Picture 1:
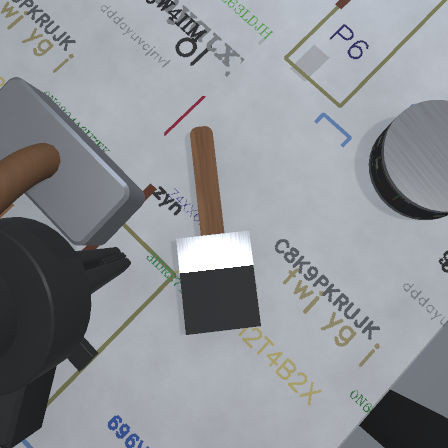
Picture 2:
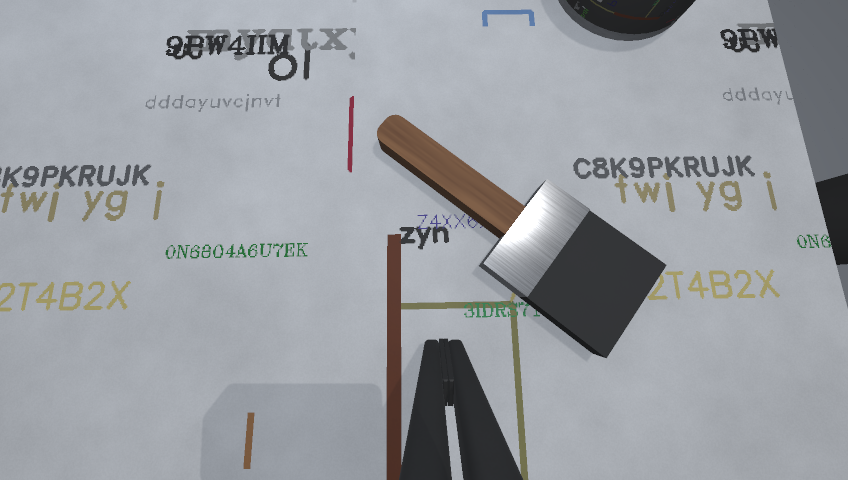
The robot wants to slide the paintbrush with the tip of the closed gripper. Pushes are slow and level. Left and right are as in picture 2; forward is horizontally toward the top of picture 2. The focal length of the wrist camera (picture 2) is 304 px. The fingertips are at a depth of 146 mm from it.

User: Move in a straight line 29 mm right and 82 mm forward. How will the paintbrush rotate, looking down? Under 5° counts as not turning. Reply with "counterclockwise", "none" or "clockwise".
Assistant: clockwise
